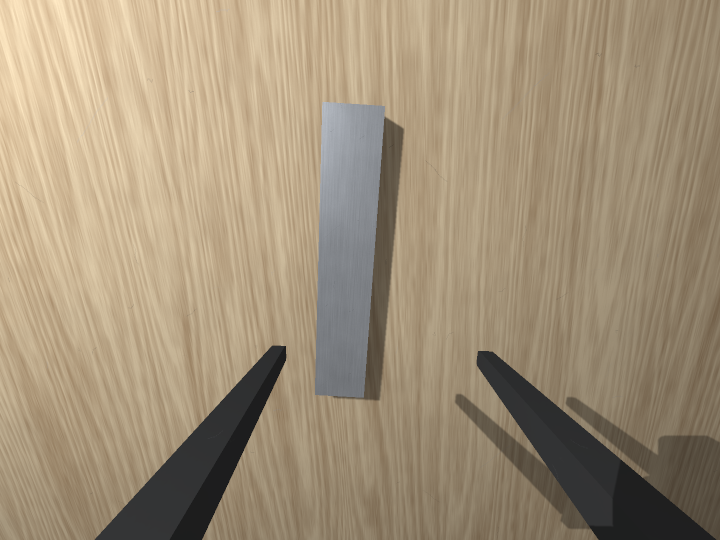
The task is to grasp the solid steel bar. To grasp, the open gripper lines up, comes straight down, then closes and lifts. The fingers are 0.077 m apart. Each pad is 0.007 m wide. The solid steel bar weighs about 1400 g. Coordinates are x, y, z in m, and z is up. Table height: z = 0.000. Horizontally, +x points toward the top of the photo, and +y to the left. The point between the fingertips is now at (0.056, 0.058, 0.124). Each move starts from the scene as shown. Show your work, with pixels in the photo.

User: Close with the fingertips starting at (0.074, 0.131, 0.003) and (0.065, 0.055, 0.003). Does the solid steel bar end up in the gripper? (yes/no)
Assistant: Open fingertips: (283, 258) and (374, 268)
Their height above the table: 0.003 m
Way in: clear.
The fingers overlap it by 0.015 m from their tips.
Width at the pads: 0.043 m
Once gripped, the pads press on it head-on.
Weight: about 1400 g
Center of mass: (346, 265), 0.001 m horizontally from the middle of where it's gripped
The pads can hold that.
Answer: yes

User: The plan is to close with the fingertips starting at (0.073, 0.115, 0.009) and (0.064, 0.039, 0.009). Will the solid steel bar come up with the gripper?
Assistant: Open fingertips: (301, 259) and (394, 270)
Their height above the table: 0.009 m
Way in: clear.
The fingers overlap it by 0.009 m from their tips.
Width at the pads: 0.043 m
Once gripped, the pads press on it head-on.
Weight: about 1400 g
Center of mass: (346, 265), 0.001 m horizontally from the middle of where it's gripped
The pads can hold that.
Answer: Yes
